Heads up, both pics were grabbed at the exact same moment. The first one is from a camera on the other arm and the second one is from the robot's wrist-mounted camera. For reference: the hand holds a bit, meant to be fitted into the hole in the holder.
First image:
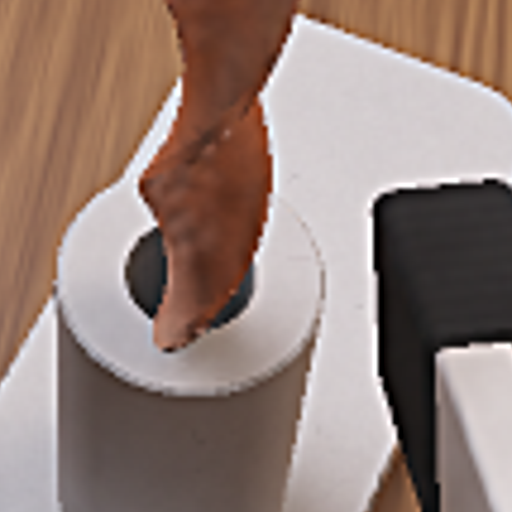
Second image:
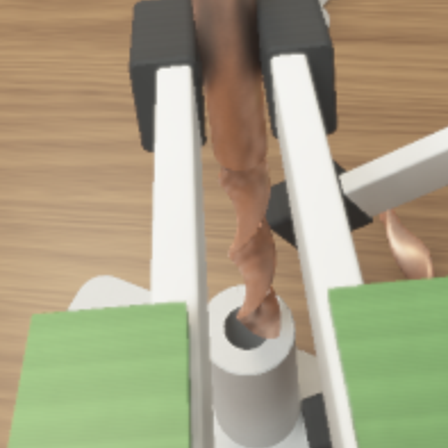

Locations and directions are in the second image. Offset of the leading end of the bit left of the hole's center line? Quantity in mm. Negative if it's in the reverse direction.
-2.9

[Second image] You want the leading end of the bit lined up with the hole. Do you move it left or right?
left
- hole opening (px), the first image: [190, 274]
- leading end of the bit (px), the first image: [192, 305]
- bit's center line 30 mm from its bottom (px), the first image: [215, 68]
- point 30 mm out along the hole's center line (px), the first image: [213, 35]
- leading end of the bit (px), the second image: [259, 326]
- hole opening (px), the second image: [246, 327]
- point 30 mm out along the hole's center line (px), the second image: [237, 251]
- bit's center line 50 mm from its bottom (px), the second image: [244, 189]
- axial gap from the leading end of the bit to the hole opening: 0.1 mm
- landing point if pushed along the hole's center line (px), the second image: [259, 326]
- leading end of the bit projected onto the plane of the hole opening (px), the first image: [191, 306]
